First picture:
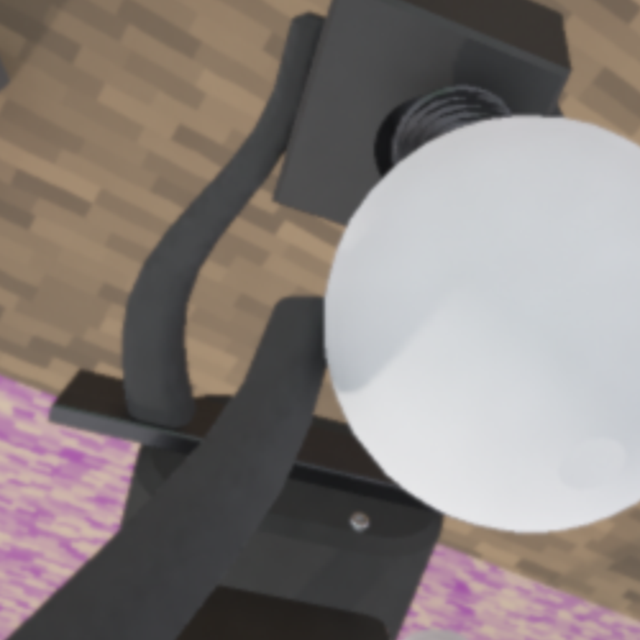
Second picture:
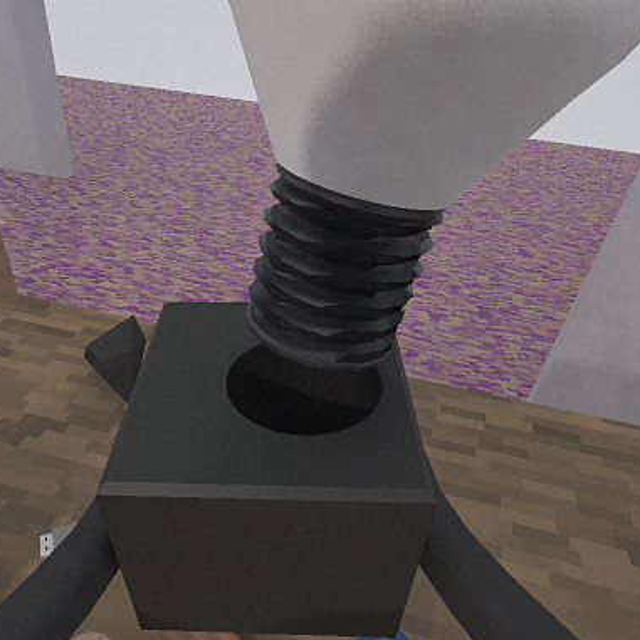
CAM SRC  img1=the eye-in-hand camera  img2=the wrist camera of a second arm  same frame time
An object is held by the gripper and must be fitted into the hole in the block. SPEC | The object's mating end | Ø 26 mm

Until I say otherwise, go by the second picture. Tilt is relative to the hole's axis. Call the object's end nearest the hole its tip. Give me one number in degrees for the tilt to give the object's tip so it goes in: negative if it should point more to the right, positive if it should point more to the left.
-11.9°
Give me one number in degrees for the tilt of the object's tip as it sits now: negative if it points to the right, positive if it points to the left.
+11.9°
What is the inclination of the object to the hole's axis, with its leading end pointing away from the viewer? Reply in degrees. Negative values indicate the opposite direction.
-5.7
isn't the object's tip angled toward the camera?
yes
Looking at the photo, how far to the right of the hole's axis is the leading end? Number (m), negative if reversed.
0.002
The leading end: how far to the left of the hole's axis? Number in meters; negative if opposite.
-0.002
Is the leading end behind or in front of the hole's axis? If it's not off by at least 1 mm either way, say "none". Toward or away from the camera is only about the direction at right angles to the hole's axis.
behind
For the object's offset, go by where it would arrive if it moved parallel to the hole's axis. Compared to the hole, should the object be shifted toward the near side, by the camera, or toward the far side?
Toward the near side, 6 mm.
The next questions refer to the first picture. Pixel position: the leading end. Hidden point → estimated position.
(457, 144)
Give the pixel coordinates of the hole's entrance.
(438, 155)
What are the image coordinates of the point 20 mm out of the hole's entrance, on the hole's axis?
(430, 202)
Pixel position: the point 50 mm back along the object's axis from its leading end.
(516, 284)
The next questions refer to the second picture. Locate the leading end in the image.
(316, 332)
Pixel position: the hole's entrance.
(303, 381)
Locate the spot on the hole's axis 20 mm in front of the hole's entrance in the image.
(308, 273)
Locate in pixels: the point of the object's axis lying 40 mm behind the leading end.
(396, 64)
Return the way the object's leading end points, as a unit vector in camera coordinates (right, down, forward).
[-0.21, 0.79, 0.58]
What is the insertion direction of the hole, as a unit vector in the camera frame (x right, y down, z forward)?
[0.01, 0.75, 0.66]
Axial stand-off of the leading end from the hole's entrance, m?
0.006 m
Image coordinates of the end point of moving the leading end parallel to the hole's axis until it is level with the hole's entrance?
(315, 358)
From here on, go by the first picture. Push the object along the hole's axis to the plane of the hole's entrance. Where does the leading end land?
(459, 132)
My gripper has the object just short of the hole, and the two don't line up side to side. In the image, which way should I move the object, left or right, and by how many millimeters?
Left, 3 mm
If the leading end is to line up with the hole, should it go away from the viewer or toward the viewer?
away
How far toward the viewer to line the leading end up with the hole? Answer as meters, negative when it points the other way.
-0.006
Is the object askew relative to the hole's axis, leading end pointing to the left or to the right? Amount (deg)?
left, 12.9°
